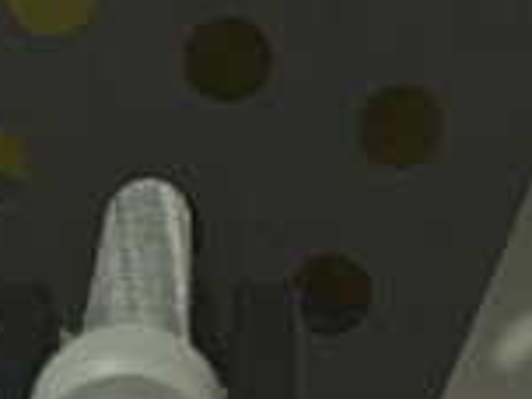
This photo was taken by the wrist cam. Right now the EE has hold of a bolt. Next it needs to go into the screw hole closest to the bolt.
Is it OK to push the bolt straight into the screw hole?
Not yet. Swing the bolt's rear end 2.5° toward the top of the picture, pivoting on its leading end. Shift the bolt 0.8 mm to the right and 2.7 mm toward the bottom of the picture. Then slide it straight in.
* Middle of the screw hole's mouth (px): (159, 233)
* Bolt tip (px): (148, 218)
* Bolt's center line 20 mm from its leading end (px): (142, 283)
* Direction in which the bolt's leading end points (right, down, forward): [-0.10, -0.17, 0.98]
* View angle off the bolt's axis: 15.3°
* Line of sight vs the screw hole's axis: 13.4°
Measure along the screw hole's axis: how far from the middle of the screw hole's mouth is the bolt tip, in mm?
Unclear from nearly end-on: probably 0 to 11 mm. A side view would settle it.
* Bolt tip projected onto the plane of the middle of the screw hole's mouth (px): (150, 207)
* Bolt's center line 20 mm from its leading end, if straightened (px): (140, 273)
